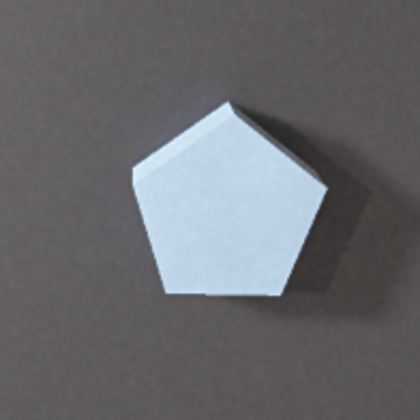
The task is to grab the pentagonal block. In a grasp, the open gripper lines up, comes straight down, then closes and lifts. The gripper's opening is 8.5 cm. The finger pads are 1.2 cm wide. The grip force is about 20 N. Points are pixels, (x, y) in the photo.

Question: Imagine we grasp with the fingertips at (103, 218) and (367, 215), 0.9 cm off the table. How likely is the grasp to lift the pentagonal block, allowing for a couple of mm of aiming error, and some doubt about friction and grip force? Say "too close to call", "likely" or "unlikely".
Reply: likely
